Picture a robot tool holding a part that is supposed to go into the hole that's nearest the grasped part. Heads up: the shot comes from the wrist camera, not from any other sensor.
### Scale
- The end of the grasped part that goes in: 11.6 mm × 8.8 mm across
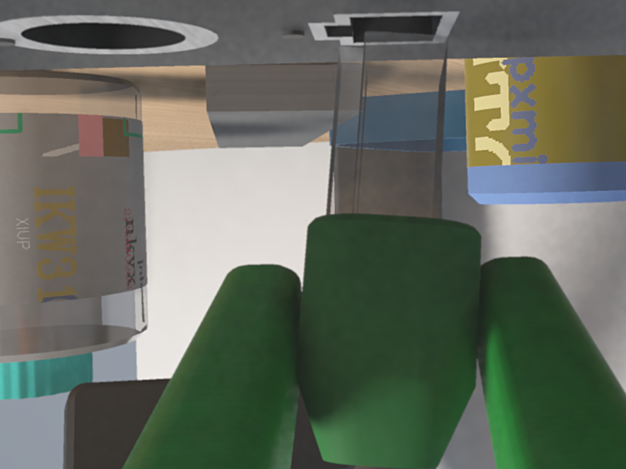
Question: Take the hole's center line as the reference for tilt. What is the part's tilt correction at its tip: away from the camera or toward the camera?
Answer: The tip needs 13° toward the camera.

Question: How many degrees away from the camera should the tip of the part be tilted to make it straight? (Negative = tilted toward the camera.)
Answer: -13°

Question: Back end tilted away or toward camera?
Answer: toward

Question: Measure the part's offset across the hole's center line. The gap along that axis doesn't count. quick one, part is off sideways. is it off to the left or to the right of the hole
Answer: to the right

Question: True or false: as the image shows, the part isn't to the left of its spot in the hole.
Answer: True

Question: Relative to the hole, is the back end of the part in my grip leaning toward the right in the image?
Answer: No
